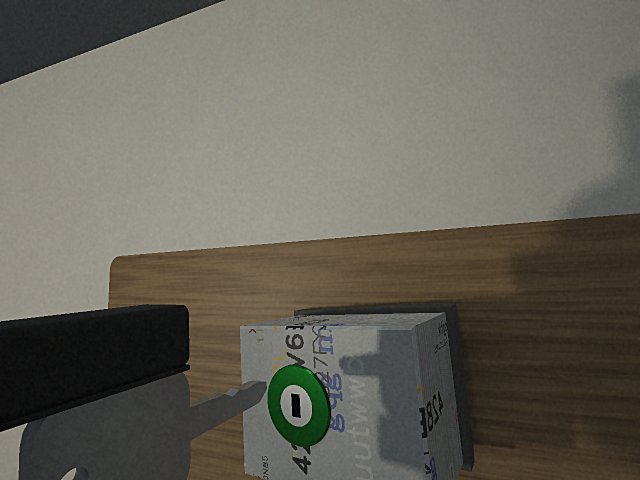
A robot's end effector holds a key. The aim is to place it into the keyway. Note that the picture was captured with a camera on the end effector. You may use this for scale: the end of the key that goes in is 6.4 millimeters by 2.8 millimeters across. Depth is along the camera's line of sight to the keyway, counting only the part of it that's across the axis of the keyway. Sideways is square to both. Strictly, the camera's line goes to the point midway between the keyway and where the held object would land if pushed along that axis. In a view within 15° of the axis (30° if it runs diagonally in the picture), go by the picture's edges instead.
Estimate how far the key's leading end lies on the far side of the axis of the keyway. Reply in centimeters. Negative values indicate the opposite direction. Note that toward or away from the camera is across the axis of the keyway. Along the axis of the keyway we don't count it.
-1.1
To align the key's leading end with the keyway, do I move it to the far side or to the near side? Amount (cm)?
1.1 cm to the far side
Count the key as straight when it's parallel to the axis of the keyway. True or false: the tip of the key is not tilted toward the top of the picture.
False
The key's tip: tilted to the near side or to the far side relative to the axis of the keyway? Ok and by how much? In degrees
1 deg to the far side
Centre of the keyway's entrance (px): (296, 405)
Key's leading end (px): (262, 384)
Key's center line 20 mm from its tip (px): (199, 415)
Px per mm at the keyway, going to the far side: 2.5
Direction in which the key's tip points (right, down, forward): [0.51, 0.05, 0.86]
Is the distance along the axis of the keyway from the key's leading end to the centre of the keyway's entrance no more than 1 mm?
No
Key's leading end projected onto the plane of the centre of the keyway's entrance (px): (310, 365)
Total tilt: 3 deg
